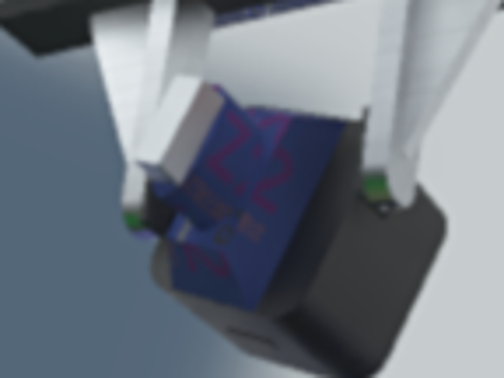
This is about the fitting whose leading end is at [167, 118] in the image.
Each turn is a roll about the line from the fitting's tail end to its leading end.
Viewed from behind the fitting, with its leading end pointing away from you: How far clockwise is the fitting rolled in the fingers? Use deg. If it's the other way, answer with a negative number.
-19.1

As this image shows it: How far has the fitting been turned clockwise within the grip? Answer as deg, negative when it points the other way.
19.1

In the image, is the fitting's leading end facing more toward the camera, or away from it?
toward
